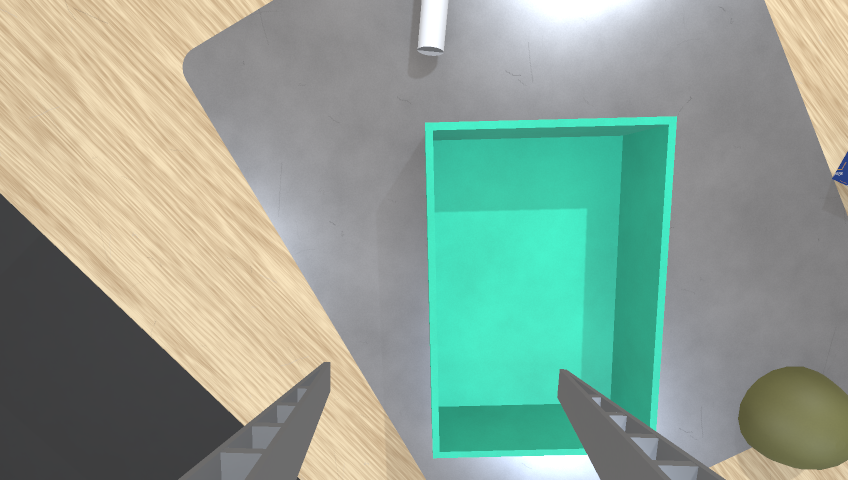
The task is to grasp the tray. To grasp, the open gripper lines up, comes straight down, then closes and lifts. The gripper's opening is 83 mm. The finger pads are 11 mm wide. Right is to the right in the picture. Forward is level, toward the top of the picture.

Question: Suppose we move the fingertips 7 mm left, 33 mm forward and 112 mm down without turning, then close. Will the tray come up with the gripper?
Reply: Yes.
